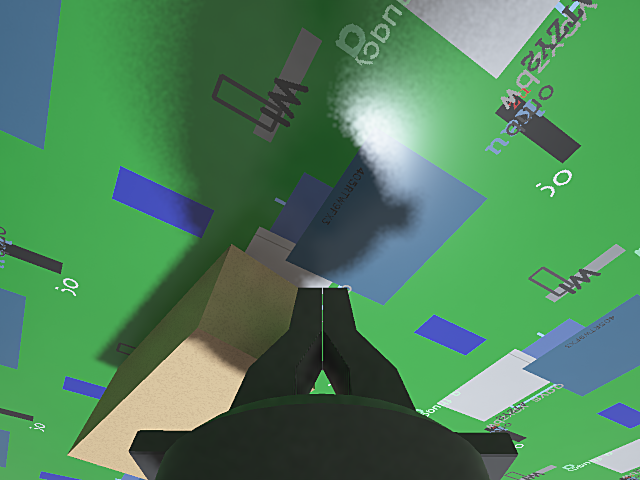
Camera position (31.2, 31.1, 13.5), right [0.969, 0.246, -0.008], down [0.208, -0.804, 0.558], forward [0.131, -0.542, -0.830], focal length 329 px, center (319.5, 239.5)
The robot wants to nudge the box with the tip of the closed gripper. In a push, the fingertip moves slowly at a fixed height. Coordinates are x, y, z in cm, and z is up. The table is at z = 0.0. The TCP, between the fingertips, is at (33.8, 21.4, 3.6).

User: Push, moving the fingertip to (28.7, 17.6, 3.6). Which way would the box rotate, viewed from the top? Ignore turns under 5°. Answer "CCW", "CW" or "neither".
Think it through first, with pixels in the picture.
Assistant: The push goes from (322, 307) to (197, 343).
In the picture, it goes mostly left.
The center of mass is at (194, 375). Projected to the push's height, it's at (189, 391).
The push's line passes above the center of mass.
Pushing left, above the center of mass, turns it counterclockwise.
Answer: CCW

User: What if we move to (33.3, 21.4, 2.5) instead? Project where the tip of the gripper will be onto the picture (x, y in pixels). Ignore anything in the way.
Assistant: (312, 288)

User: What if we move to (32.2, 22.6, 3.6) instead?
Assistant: (291, 279)

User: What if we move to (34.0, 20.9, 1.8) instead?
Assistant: (325, 286)

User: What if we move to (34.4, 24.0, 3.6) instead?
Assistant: (355, 262)

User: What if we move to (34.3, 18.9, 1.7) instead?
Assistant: (320, 316)

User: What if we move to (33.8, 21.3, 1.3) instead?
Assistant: (322, 273)

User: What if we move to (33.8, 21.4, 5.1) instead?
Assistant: (322, 337)

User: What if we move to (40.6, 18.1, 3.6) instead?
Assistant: (439, 378)
